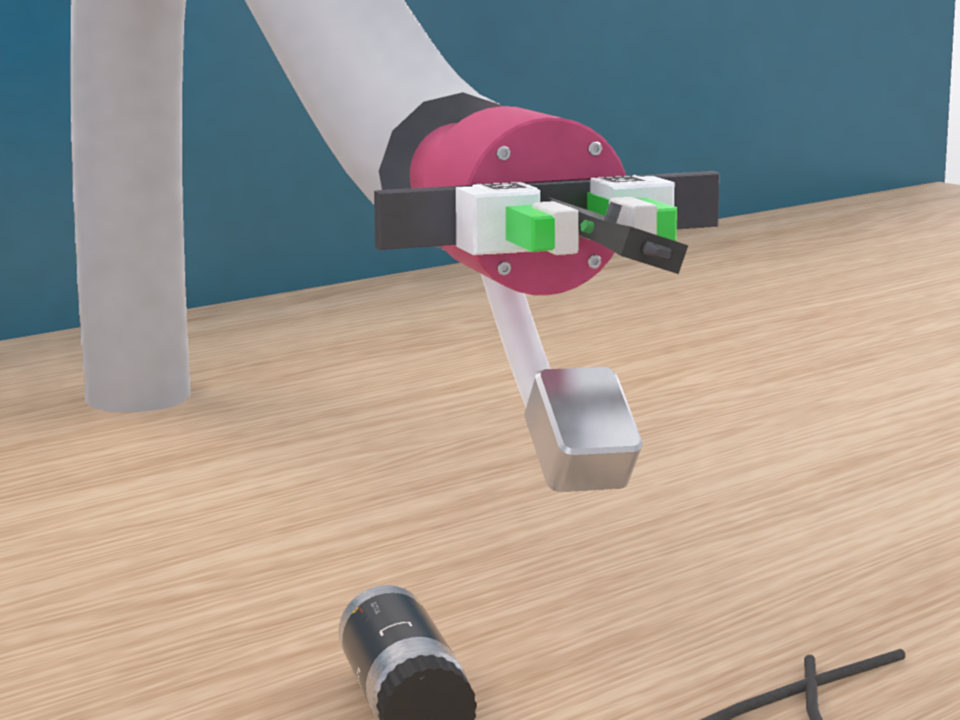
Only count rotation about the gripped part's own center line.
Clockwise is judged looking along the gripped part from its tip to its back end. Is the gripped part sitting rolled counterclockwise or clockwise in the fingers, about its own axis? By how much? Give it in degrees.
20° clockwise
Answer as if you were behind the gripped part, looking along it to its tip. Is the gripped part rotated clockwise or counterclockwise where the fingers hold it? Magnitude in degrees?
20° counterclockwise
